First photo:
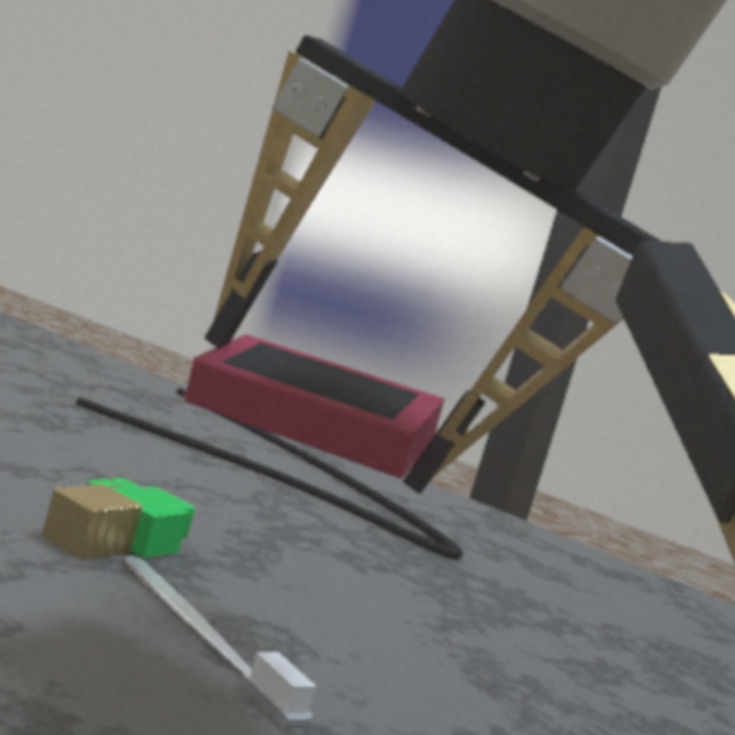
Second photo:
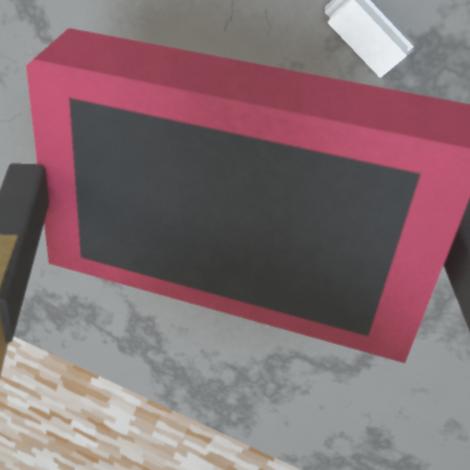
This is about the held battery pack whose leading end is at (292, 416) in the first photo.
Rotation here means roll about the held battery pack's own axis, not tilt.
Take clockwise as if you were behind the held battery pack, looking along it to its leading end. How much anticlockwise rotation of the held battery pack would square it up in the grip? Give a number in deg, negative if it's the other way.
+18

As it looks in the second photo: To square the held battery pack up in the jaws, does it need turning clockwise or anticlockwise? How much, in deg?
18 degrees anticlockwise

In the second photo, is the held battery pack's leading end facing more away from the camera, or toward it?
away

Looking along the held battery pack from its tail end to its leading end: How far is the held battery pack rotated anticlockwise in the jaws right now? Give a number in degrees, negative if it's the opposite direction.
-18
